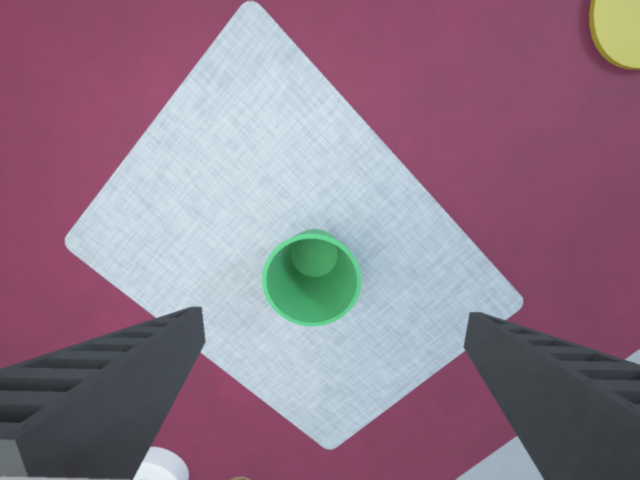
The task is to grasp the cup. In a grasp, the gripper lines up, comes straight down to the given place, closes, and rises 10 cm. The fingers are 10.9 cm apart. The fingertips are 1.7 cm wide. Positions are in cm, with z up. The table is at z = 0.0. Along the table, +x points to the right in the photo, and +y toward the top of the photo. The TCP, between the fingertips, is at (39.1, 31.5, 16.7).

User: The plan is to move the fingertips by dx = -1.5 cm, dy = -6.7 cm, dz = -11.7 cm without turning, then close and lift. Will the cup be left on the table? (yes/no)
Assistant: yes

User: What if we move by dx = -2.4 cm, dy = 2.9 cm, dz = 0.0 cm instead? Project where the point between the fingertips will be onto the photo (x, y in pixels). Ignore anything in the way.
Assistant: (274, 261)

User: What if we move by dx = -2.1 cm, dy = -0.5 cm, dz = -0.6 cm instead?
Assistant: (286, 329)

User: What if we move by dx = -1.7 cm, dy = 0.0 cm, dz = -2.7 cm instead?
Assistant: (299, 297)

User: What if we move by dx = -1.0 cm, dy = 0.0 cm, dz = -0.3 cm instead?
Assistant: (310, 323)
